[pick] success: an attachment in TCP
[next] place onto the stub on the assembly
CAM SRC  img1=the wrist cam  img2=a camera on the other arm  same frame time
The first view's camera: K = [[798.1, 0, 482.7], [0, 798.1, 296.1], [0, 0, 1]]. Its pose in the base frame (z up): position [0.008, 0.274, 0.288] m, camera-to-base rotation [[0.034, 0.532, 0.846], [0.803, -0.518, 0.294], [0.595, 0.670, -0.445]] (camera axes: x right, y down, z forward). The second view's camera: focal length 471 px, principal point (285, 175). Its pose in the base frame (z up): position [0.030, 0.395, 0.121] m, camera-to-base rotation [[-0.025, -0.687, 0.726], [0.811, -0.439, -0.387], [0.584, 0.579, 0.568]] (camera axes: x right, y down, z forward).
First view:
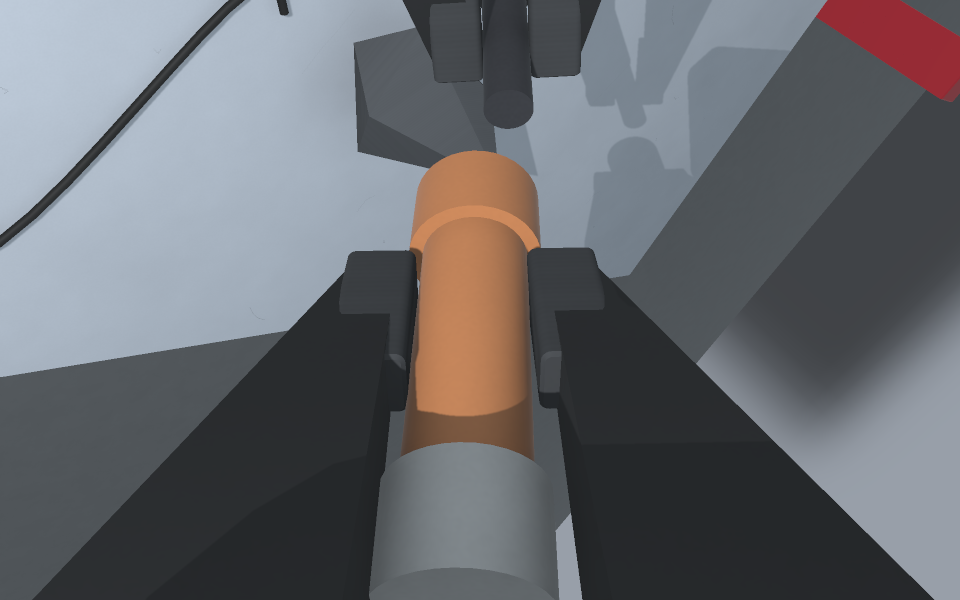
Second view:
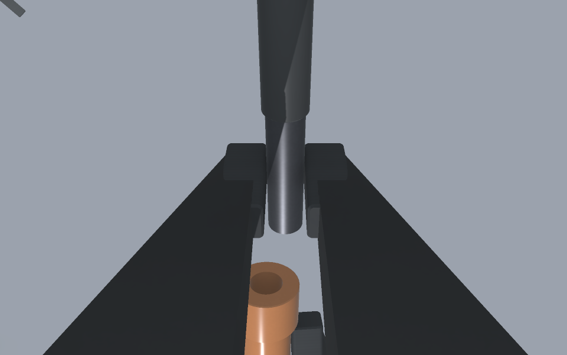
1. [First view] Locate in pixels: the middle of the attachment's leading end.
(477, 201)
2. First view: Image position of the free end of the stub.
(508, 109)
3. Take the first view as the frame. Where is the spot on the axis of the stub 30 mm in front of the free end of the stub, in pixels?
(513, 232)
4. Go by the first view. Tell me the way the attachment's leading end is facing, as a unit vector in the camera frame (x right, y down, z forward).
[0.02, -0.69, 0.72]
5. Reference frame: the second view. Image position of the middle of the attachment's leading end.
(266, 282)
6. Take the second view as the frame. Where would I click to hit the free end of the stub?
(285, 221)
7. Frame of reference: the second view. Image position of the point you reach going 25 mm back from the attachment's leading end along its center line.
(266, 340)
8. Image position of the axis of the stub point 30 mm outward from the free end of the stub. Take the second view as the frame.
(285, 289)
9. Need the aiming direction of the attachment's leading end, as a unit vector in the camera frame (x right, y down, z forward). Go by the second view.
[0.02, -0.87, -0.49]
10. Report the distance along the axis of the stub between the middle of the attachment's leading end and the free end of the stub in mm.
24 mm
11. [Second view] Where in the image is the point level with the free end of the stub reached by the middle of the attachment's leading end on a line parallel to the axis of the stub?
(263, 226)
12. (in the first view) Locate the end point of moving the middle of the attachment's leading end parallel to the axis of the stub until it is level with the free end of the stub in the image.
(476, 104)
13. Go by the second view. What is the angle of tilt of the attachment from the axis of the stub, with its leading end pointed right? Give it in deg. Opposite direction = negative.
1
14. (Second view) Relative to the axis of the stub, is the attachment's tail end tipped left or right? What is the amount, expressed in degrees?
Left, 1°
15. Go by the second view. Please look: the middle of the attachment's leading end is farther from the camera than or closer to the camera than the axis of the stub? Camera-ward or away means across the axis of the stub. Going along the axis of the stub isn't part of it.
Closer
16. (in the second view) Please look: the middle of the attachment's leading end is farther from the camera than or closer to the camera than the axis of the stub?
Closer
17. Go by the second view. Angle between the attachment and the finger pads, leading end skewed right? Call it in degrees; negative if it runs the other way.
2
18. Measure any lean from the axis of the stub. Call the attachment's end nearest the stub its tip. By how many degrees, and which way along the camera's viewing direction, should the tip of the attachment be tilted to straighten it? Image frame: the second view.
10° toward the camera
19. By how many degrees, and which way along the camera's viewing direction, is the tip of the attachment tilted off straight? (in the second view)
10° away from the camera
